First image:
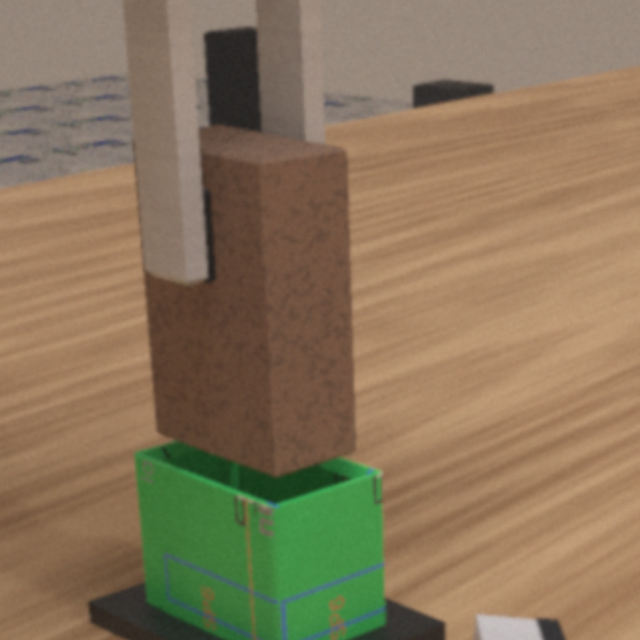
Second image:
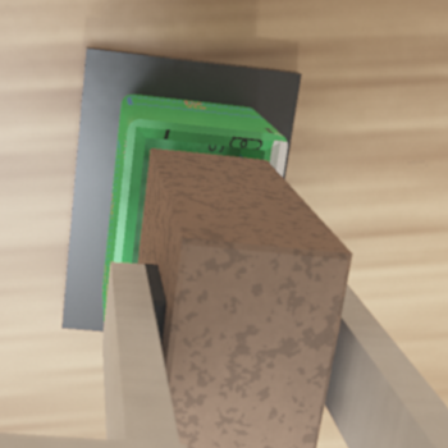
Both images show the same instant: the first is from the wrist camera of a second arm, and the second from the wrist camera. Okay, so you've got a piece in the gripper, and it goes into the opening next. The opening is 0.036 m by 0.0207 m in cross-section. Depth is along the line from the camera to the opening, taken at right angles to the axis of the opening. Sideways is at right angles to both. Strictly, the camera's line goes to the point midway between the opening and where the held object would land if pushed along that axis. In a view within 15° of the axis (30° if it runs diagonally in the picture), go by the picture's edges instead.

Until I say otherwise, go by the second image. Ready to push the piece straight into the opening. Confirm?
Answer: Yes. It's lined up and straight, so slide it straight in.
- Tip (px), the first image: [255, 444]
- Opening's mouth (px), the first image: [256, 462]
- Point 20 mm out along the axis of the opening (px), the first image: [250, 359]
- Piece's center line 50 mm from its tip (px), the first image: [239, 172]
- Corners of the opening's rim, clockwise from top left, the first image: [154, 453], [239, 429], [361, 471], [276, 499]
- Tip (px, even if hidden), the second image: [195, 254]
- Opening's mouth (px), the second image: [193, 248]
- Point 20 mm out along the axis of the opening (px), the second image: [207, 284]
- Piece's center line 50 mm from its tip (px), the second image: [240, 371]
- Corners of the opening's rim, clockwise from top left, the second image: [146, 139], [267, 152], [237, 348], [124, 338]
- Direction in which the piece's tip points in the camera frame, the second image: [-0.09, -0.33, 0.94]
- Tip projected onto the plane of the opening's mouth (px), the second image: [193, 248]
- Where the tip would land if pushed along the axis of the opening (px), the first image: [256, 462]
